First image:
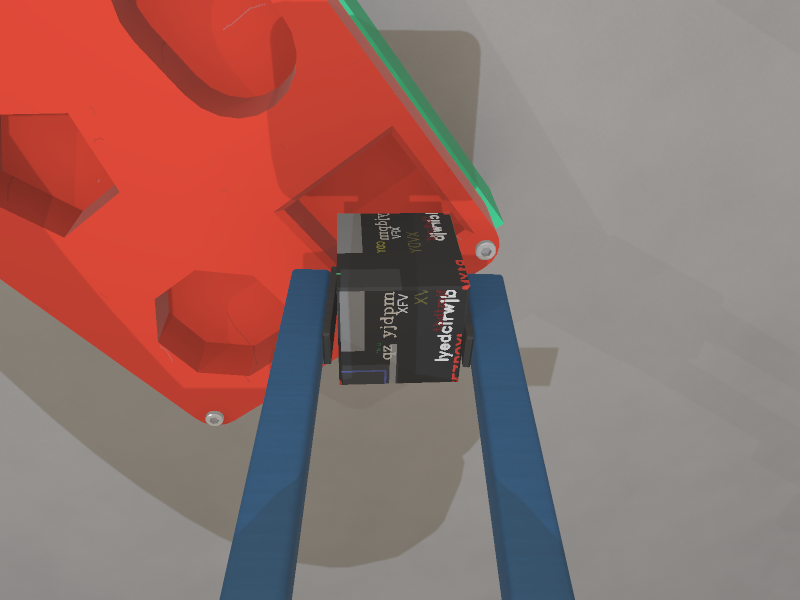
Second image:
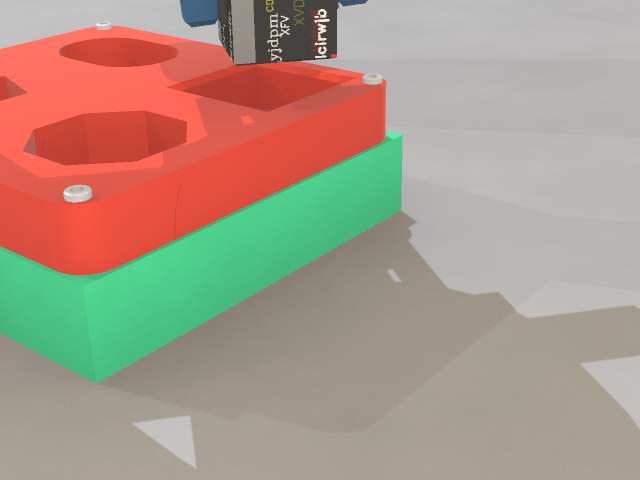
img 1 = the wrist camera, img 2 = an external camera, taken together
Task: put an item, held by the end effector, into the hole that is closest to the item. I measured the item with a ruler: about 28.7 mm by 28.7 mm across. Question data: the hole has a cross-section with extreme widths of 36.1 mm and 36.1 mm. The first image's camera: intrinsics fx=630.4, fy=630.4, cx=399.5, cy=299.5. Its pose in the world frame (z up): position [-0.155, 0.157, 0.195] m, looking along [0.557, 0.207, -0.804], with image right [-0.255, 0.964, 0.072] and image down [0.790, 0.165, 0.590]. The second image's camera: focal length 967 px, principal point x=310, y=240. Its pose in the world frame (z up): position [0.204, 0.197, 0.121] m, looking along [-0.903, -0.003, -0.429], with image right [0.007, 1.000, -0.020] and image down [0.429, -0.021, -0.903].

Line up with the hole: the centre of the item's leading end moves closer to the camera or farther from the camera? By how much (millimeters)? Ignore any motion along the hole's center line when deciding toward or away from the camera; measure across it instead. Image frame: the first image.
5.3 mm closer

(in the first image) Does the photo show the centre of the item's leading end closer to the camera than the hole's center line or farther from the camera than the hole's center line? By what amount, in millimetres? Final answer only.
5.3 mm farther

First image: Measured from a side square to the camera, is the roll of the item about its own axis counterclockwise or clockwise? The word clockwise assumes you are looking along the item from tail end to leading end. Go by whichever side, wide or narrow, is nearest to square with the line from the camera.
clockwise

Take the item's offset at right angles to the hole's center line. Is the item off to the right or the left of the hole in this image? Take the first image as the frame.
The right

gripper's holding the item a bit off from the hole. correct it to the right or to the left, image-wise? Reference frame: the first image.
to the left
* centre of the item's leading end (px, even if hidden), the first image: x=392, y=259
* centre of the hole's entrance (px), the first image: x=376, y=223
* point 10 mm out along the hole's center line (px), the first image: x=378, y=241
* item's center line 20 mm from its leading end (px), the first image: x=397, y=304
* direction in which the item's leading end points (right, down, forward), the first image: [-0.08, -0.60, 0.80]
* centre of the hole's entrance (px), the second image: x=261, y=82
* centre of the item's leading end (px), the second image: x=276, y=49
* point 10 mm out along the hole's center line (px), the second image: x=260, y=49
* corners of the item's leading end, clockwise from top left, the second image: x=221, y=40, x=311, y=34, x=334, y=58, x=236, y=65
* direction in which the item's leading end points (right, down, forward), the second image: [0.01, 0.90, 0.44]
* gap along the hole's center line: 10.9 mm
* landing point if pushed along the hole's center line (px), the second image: x=277, y=86
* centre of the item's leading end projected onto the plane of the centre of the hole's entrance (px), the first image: x=389, y=238
